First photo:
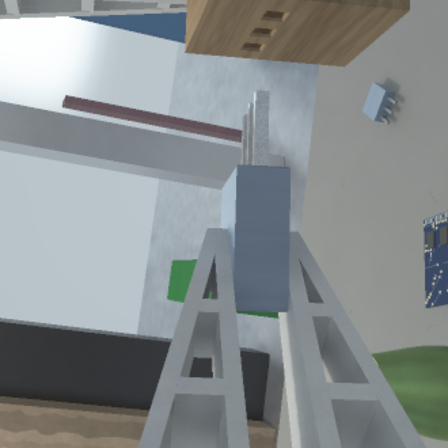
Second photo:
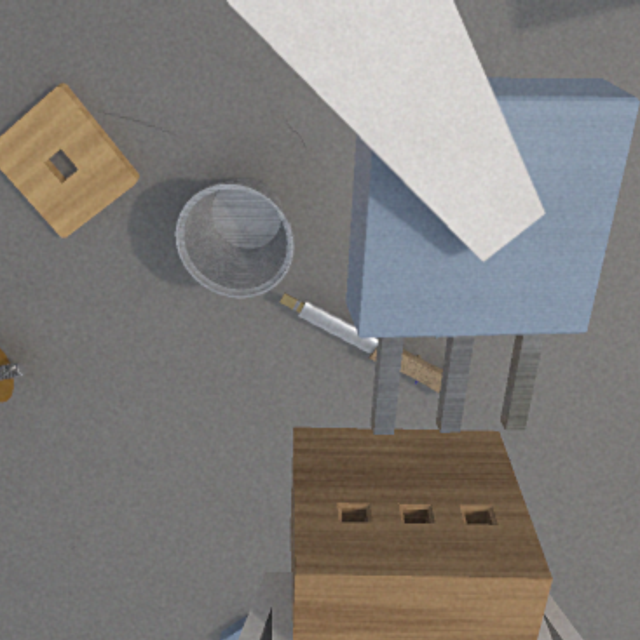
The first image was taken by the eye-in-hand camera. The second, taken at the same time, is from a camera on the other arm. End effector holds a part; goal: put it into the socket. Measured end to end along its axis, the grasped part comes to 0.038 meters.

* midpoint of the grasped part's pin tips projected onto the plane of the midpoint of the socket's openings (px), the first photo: (256, 36)
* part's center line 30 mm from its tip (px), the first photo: (251, 266)
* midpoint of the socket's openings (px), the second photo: (416, 513)
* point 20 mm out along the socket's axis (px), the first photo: (260, 137)
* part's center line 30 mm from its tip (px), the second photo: (484, 169)
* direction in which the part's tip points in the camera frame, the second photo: [-0.03, 0.80, 0.59]
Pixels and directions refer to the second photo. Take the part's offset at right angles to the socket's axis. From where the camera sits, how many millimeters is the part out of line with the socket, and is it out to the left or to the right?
2 mm, to the right
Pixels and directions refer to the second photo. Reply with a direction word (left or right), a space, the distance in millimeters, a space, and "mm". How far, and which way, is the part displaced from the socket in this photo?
right 2 mm
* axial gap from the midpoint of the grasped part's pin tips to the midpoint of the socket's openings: 13 mm
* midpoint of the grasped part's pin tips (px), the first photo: (255, 104)
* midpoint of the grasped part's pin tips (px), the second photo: (447, 427)
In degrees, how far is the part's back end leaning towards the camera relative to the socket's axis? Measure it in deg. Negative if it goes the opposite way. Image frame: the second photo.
0
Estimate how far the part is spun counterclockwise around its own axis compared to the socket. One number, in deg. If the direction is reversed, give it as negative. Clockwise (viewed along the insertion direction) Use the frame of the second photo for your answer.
+6
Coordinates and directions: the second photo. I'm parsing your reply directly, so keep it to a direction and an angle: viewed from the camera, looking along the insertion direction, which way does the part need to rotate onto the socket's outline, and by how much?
clockwise 6°
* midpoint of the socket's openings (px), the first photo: (263, 32)
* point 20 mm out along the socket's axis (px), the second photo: (434, 374)
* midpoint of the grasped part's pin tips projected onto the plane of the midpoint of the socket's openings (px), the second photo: (434, 517)
